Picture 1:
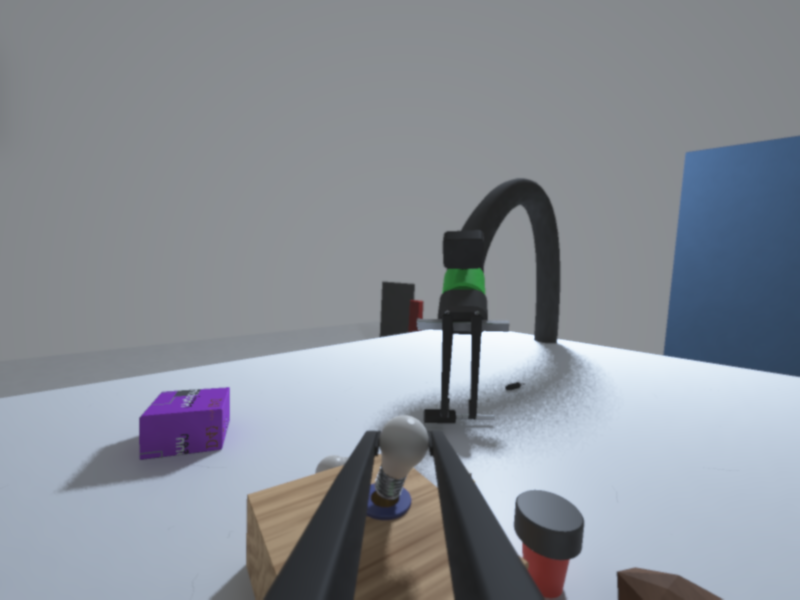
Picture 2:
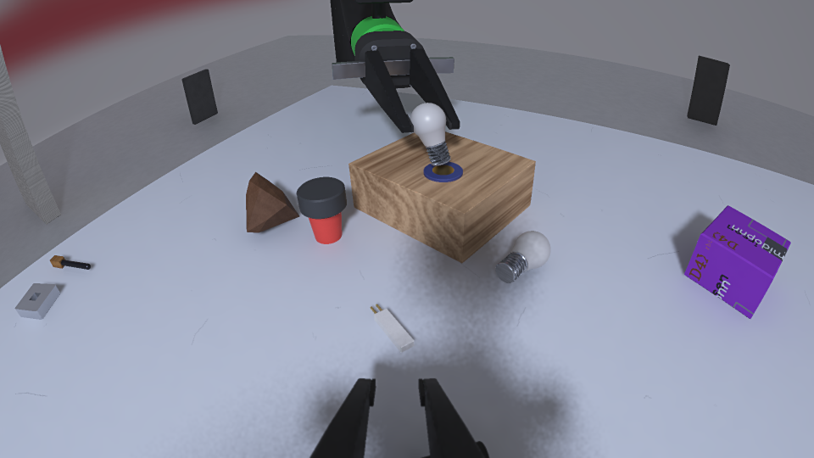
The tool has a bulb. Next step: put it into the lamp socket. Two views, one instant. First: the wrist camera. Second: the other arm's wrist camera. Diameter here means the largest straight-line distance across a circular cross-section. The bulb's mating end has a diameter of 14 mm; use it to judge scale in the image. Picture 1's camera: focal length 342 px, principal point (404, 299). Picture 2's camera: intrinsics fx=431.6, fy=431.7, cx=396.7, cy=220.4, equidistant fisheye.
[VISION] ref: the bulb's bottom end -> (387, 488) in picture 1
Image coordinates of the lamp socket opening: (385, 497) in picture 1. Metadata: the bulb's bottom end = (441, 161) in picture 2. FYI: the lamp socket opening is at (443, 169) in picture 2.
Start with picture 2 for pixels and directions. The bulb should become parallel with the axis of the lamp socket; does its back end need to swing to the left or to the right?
right
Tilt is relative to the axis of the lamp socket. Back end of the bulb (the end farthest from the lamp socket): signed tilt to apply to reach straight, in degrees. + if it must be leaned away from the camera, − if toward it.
-9°
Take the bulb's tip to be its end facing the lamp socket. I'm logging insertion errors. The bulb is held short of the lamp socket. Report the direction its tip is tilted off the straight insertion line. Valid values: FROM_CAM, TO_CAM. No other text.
TO_CAM
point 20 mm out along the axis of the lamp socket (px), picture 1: (386, 458)
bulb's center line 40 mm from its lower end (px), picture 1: (410, 422)
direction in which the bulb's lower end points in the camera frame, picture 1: [-0.28, 0.92, 0.29]
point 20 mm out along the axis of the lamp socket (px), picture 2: (443, 142)
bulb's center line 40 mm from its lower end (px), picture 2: (422, 104)
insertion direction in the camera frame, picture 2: [0.05, 0.82, 0.57]
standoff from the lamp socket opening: 6 mm
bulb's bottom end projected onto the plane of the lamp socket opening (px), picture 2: (441, 169)
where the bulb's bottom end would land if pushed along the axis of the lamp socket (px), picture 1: (387, 498)
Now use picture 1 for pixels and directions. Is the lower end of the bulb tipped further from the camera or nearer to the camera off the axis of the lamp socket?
further
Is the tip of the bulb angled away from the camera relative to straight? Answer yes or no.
yes
